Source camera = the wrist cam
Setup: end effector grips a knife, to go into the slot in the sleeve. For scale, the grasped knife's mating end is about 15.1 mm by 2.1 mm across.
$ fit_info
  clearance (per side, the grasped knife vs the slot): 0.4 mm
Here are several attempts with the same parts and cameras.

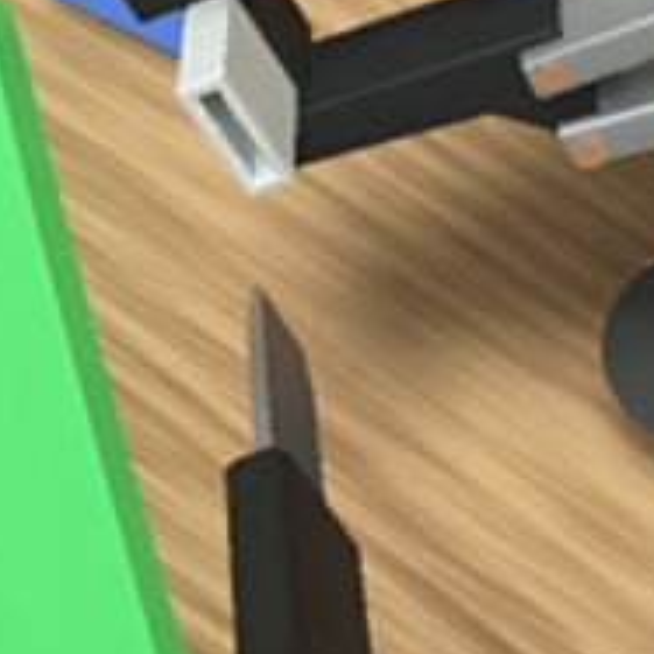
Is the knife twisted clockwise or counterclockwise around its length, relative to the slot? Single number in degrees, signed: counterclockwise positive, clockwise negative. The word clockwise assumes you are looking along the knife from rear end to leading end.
-1.8

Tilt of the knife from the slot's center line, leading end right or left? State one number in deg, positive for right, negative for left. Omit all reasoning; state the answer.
-4.4

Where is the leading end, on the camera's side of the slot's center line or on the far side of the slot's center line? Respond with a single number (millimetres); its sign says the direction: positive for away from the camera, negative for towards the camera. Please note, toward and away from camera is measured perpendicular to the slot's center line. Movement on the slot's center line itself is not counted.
10.1

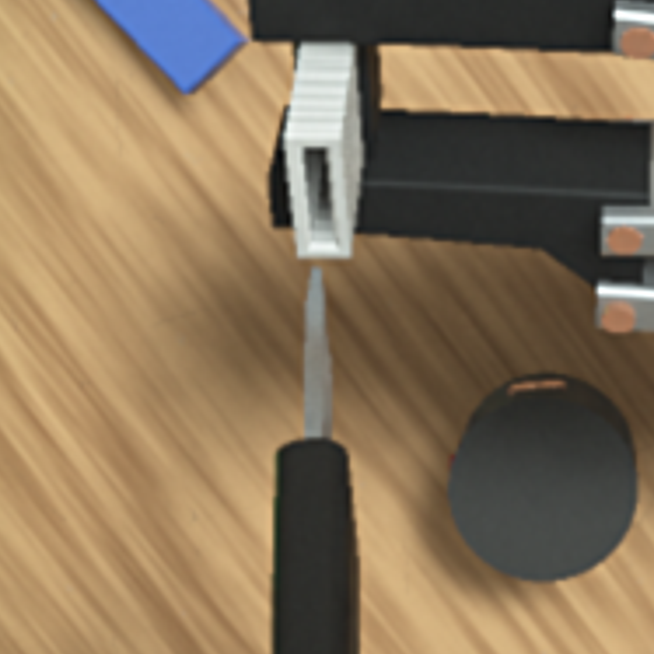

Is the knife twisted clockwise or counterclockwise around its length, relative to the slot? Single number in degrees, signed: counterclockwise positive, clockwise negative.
0.0

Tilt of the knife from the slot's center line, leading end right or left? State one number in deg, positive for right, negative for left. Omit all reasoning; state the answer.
-4.5

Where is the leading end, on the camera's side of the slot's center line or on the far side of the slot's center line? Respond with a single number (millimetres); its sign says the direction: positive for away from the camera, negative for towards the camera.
12.2

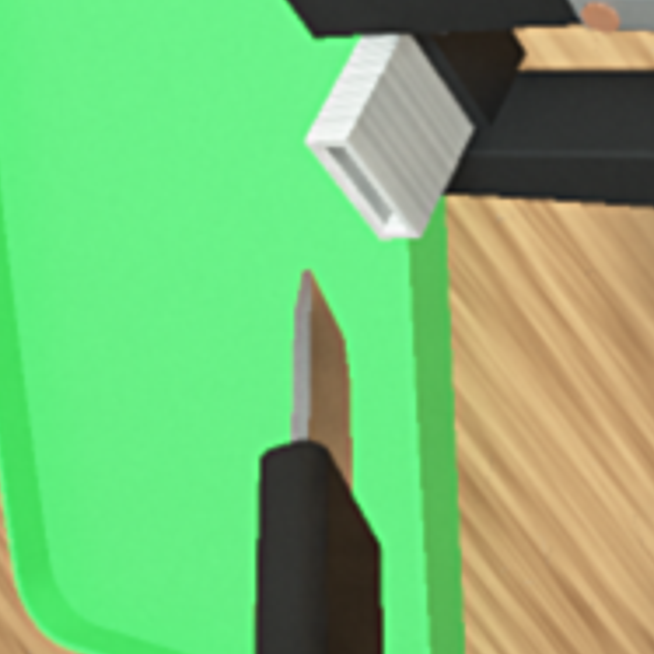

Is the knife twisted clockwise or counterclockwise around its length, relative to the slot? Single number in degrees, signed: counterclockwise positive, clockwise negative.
-10.3

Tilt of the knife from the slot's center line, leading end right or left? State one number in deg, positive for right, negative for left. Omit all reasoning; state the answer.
-17.6

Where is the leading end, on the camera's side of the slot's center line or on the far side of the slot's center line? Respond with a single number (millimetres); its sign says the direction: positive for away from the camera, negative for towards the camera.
1.8

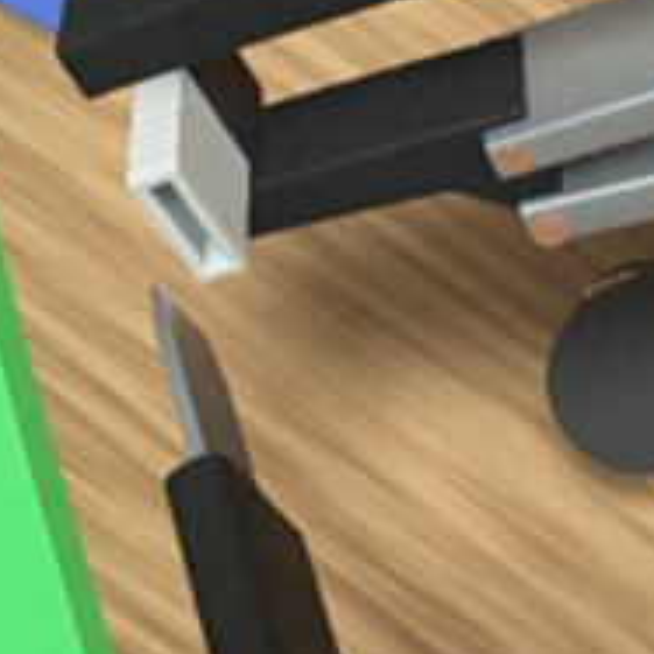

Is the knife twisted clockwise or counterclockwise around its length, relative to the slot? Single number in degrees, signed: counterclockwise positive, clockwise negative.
1.7

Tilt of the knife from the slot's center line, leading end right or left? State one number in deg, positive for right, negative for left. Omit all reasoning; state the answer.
-12.6

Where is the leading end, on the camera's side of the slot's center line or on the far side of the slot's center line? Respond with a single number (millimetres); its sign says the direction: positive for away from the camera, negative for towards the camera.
5.7

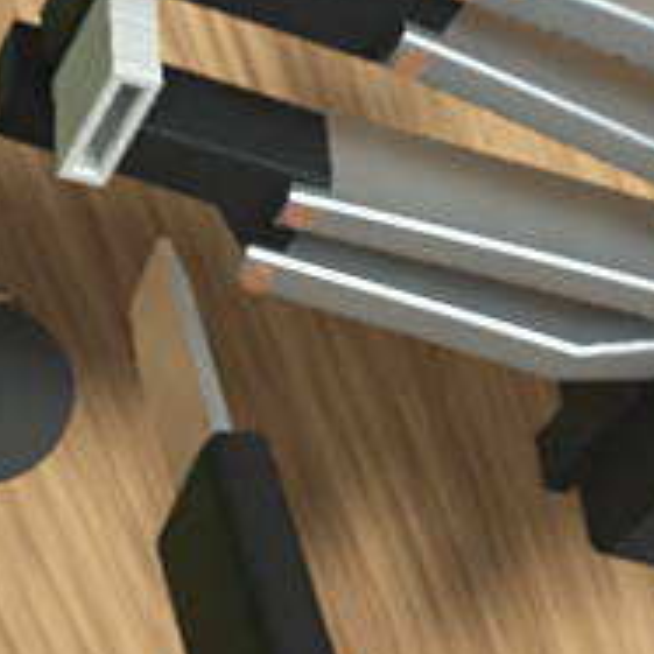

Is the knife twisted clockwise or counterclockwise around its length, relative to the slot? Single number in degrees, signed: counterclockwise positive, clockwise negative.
7.5

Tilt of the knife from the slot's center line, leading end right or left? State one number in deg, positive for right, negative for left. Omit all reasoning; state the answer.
-8.4

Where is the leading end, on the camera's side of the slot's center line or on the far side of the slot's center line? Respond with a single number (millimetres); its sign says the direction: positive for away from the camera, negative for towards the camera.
-2.3

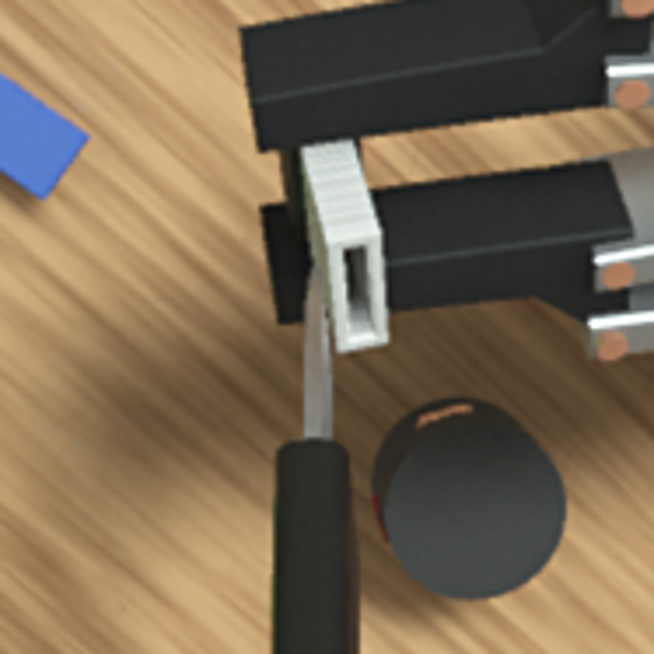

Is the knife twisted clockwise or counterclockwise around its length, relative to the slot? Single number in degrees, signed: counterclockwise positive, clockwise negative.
0.0

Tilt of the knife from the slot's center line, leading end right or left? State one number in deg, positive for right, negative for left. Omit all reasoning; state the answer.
10.9

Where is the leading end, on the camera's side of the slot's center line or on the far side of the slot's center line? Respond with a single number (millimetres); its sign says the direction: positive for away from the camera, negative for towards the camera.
-2.0
